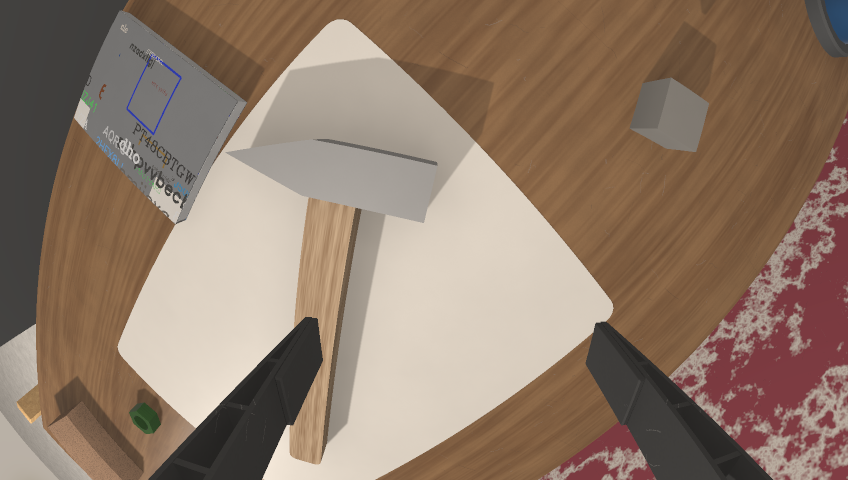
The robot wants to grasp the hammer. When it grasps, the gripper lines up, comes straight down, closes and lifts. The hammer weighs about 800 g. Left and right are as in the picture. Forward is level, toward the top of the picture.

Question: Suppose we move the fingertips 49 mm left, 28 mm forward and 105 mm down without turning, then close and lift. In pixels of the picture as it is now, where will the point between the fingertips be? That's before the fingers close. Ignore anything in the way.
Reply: (365, 204)

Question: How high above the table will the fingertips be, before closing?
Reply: 10 mm

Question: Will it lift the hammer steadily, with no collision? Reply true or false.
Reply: true
